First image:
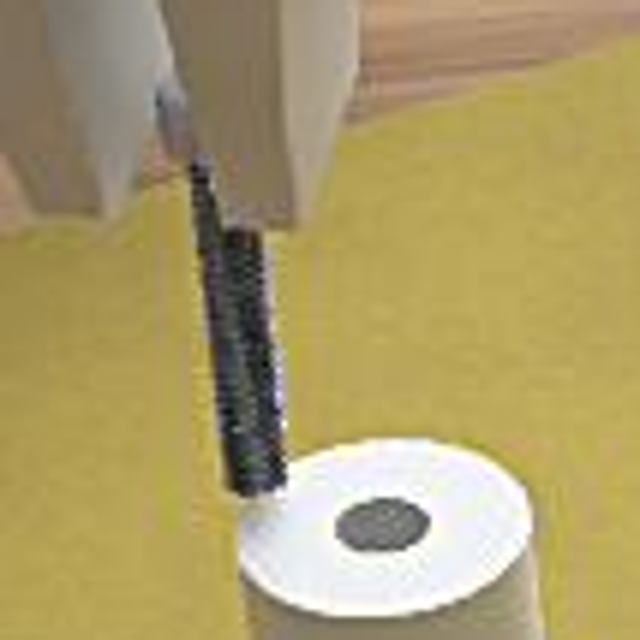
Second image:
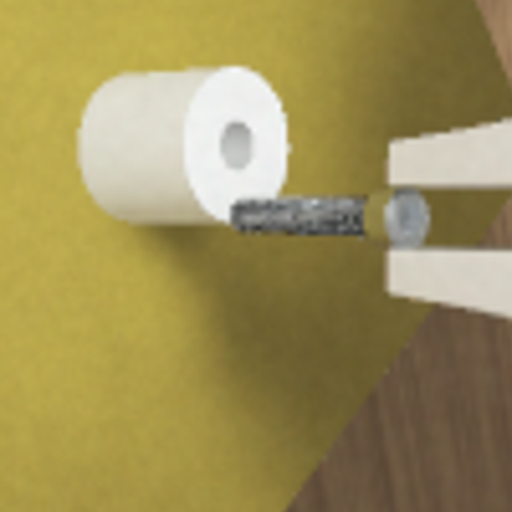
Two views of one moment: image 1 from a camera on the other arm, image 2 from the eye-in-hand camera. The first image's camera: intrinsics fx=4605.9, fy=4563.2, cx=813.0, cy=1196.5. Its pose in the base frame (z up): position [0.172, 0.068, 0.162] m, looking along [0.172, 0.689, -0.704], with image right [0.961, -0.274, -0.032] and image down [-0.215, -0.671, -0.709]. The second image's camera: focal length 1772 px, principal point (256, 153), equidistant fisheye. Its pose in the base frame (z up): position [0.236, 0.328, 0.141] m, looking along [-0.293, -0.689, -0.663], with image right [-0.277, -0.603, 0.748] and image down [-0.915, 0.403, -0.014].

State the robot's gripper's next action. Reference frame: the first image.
Swing the held screw's rear end 6.3° nearer to the camera, pivoting on its tip. Shift the held screw 0.0051 m to the right and 0.0024 m nearer to the camera. Then slide it straight in.
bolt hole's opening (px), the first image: (382, 526)
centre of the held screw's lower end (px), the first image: (256, 483)
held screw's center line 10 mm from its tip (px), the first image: (233, 274)
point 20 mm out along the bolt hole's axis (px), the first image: (333, 123)
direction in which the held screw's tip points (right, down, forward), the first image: [0.02, 0.78, 0.62]
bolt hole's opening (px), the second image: (237, 145)
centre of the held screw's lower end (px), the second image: (242, 214)
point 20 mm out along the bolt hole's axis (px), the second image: (436, 141)
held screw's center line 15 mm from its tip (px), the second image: (375, 217)
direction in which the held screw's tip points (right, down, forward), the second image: [-0.67, 0.01, 0.74]
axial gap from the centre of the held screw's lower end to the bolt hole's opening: 0.0013 m
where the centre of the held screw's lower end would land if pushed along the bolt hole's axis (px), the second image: (230, 214)
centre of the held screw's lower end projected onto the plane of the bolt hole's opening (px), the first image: (259, 507)
